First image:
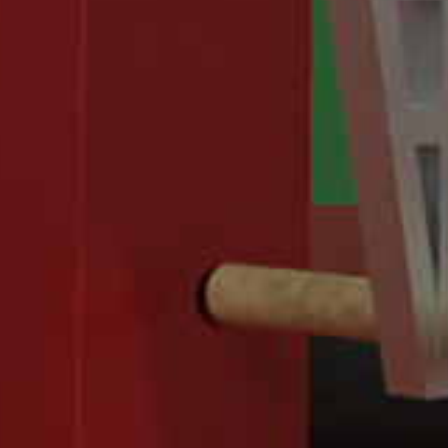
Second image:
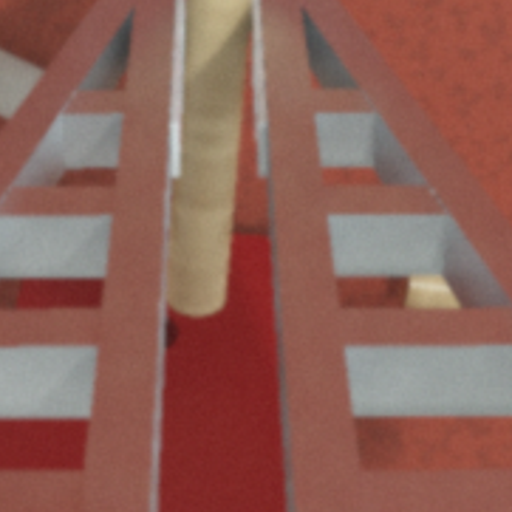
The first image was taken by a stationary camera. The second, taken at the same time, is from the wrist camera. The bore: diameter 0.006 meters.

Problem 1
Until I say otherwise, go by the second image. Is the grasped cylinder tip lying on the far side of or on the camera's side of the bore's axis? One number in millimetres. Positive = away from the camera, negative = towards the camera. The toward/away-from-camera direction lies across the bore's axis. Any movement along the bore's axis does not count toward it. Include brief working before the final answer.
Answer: The second image: tip at [194, 296], bore at [148, 331]
The first image: tip at [227, 292], bore at [217, 297]
Let g be the gap along the axis, d the offset away from the second image's camera, and s the offset to the right in the second image
s ≈ 4.2 mm
In the second image it looks 3.5 mm out along the axis: 0.77 g + 0.64 d - 0.01 s = 3.5
In the first image it looks -0.5 mm across the axis (down is positive): 0.99 d + 0.11 s = -0.5
Solving: g = 5.4 mm, d = -1.0 mm
=> -1.0
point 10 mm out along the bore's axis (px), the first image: [293, 306]
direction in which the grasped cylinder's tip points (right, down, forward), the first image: [-0.62, 0.03, 0.78]
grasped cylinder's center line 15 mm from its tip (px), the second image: [205, 162]
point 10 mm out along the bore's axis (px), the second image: [153, 246]
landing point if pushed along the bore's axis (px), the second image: [191, 341]
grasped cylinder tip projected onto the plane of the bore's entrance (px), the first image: [187, 288]
